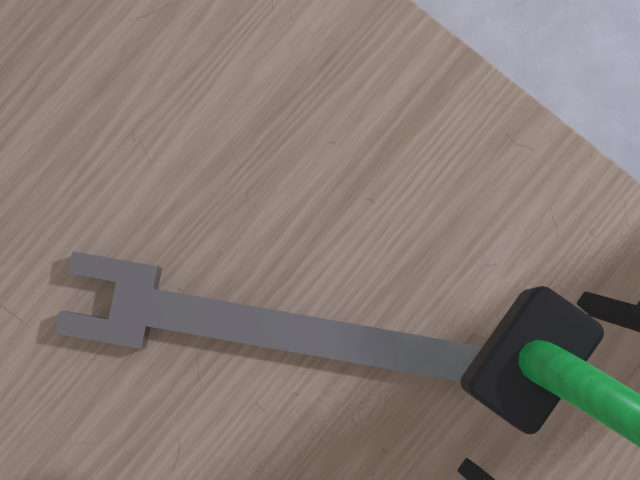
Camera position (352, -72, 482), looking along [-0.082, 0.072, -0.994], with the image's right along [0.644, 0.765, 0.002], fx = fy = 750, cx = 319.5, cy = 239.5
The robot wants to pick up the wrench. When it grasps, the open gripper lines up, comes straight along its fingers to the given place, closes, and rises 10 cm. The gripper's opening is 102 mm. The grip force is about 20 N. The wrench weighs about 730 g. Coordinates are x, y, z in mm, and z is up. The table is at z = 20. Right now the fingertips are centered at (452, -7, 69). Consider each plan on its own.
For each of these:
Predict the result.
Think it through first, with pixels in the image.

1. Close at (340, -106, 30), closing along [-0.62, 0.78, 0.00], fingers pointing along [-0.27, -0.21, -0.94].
Open fingertips: (244, 429) and (279, 261)
Their height above the table: 10 mm
Way in: clear.
The fingers overlap it by 6 mm from their tips.
Width at the pads: 22 mm
Once gripped, the pads press on it head-on.
Weight: about 730 g
Center of mass: (267, 327)
The pads can hold that.
Answer: It's held firmly, and lifts cleanly.

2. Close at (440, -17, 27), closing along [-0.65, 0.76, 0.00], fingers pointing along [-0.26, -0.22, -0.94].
Open fingertips: (471, 463) and (496, 292)
Their height above the table: 7 mm
Way in: clear.
The fingers overlap it by 9 mm from their tips.
Width at the pads: 22 mm
Once gripped, the pads press on it head-on.
Weight: about 730 g
Center of mass: (267, 327)
That's more twist than the pads can resist.
Answer: It swings in the fingers, since they grip too far from its center of mass.

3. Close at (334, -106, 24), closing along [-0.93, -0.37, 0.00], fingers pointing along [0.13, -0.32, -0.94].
Open fingertips: (183, 296) and (331, 376)
Their height above the table: 4 mm
Way in: a finger hits the wrench at (180, 293).
Answer: A finger hits the wrench on the way in.
